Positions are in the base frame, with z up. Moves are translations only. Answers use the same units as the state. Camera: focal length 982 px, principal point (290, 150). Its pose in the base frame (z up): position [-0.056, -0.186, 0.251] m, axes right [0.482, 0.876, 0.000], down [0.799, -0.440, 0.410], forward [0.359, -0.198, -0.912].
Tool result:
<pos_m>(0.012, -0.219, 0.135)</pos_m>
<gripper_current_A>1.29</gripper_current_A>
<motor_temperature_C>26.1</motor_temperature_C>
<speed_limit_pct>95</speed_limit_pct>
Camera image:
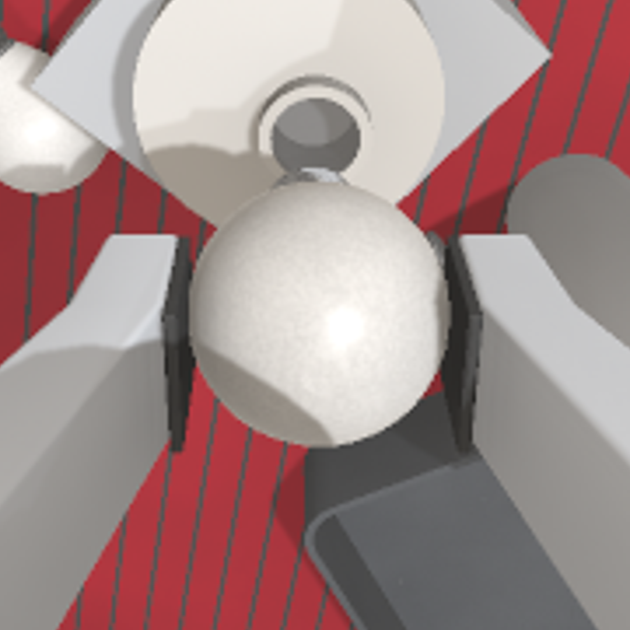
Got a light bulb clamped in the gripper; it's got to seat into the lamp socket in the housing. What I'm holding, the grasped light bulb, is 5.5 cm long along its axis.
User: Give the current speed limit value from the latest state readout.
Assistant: 95%
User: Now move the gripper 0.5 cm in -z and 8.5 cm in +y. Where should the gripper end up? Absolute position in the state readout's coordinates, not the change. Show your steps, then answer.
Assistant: Now at (0.012, -0.219, 0.135)
Move by (0.000, 0.085, -0.005)
x: 0.012 + 0.000 = 0.012
y: -0.219 + 0.085 = -0.134
z: 0.135 - 0.005 = 0.130
Answer: (0.012, -0.134, 0.130)
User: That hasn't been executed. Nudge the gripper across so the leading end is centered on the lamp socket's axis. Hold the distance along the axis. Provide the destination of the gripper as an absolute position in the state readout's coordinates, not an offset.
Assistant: (0.011, -0.217, 0.135)
